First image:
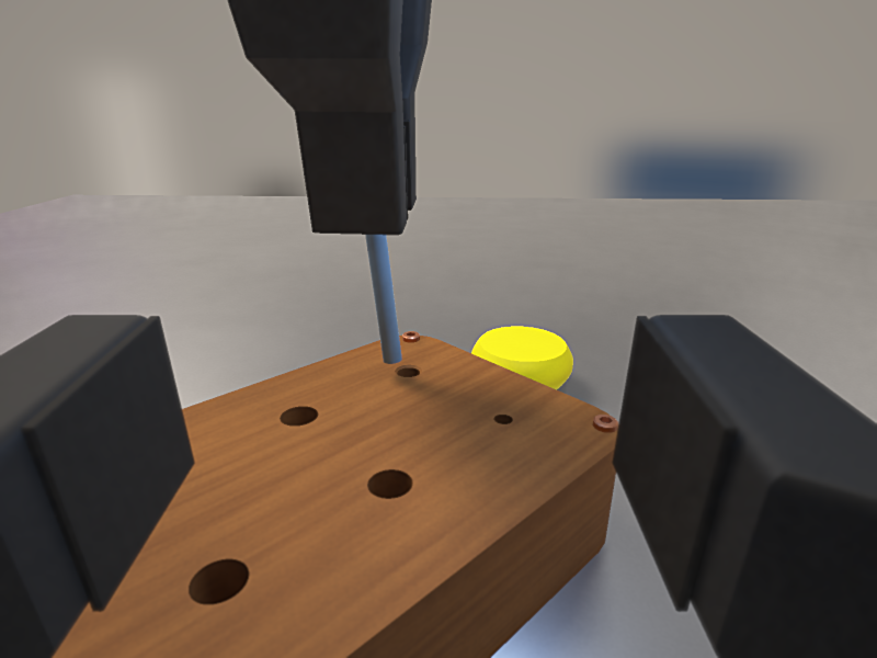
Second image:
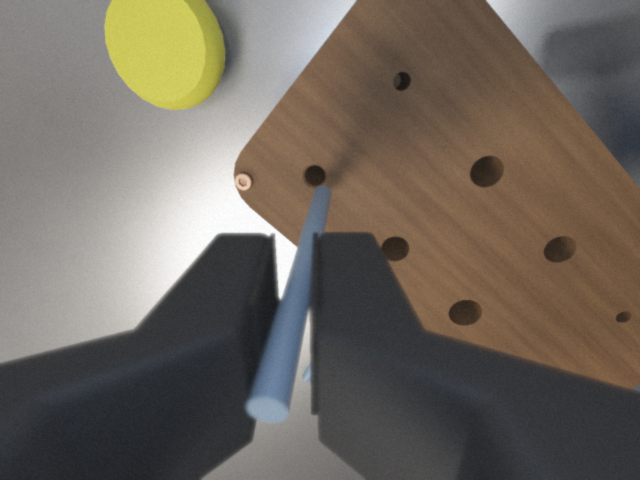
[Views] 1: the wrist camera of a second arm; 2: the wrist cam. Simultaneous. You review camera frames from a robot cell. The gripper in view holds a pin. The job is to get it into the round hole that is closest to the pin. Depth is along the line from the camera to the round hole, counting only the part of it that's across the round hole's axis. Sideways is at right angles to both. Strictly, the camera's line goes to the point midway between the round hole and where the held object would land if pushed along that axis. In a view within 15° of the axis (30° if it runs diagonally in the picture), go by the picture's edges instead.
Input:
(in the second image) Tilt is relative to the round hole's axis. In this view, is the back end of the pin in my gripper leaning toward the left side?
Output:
No
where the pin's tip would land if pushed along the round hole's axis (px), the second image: (324, 189)
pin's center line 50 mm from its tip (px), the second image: (284, 342)
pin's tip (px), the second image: (322, 193)
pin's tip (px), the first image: (392, 359)
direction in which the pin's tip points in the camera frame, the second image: [0.11, -0.51, 0.85]
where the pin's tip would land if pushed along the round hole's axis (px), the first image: (393, 375)
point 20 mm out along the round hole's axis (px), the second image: (302, 200)
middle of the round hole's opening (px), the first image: (408, 370)
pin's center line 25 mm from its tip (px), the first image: (379, 259)
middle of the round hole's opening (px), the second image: (314, 176)
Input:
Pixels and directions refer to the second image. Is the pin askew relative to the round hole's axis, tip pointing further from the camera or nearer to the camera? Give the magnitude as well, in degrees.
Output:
nearer, 5°
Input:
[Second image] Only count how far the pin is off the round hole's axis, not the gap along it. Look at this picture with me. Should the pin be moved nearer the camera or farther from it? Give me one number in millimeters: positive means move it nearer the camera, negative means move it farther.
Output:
+2 mm
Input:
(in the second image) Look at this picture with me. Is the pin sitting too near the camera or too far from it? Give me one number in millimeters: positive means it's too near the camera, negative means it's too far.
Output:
-2 mm
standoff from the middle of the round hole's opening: 4 mm
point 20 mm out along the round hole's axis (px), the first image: (407, 294)
